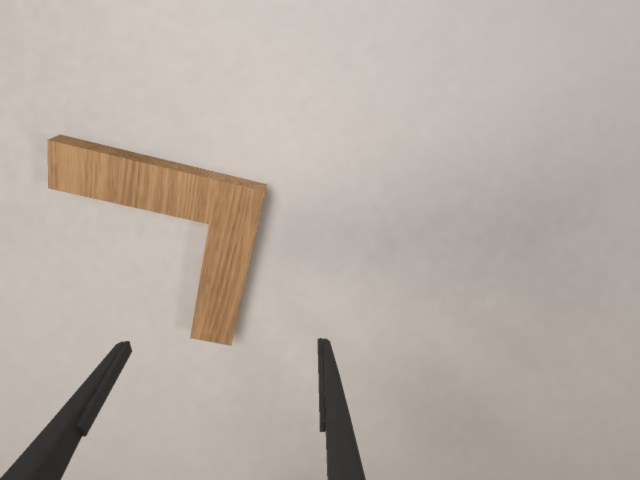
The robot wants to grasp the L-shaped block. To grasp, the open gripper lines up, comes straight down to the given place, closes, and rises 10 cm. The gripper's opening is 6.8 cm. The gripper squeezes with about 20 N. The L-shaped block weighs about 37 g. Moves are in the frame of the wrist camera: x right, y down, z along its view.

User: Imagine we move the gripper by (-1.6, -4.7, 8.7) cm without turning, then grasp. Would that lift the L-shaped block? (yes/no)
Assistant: yes

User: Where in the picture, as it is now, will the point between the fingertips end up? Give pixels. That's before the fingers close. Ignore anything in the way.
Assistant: (231, 224)

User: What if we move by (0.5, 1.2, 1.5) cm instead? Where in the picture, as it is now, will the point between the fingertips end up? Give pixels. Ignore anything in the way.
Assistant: (244, 364)

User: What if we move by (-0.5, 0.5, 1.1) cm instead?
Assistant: (218, 349)
